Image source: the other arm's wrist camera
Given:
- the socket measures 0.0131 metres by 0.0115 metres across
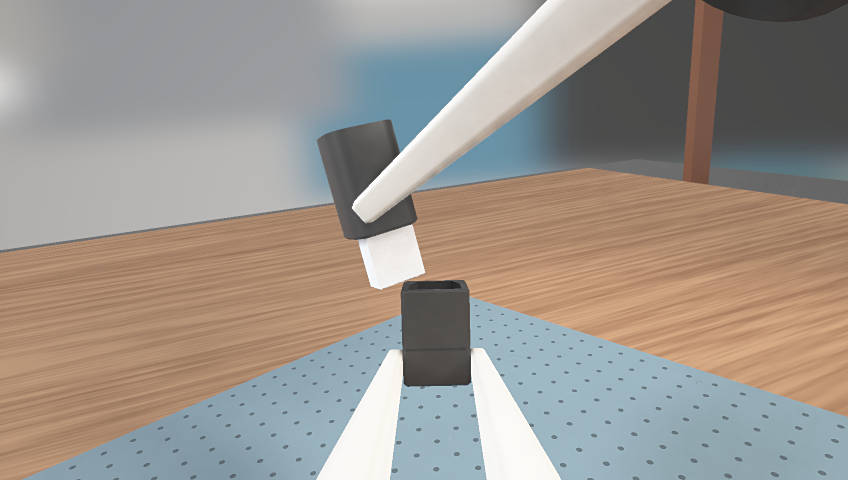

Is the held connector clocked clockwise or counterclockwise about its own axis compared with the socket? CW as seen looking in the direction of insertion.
counterclockwise
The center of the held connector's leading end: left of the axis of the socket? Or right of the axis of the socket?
left
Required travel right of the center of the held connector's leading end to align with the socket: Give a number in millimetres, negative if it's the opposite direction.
10.1
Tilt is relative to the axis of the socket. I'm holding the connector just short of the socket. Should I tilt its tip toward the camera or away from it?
Toward the camera.
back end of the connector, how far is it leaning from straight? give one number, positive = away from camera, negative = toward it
-3°
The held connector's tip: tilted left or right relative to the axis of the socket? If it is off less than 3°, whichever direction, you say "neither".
right
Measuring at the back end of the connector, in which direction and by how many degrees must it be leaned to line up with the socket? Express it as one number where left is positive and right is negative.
-13°
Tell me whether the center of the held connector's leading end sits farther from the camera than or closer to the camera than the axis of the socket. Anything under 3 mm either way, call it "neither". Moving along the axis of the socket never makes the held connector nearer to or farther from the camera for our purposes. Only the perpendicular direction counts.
neither
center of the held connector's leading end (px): (395, 279)
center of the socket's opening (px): (434, 285)
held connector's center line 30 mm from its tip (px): (363, 165)
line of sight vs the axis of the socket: 80°
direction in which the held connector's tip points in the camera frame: [0.25, 0.96, 0.15]
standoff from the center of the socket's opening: 1.7 mm
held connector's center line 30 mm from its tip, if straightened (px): (391, 161)
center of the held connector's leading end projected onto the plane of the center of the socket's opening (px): (395, 286)
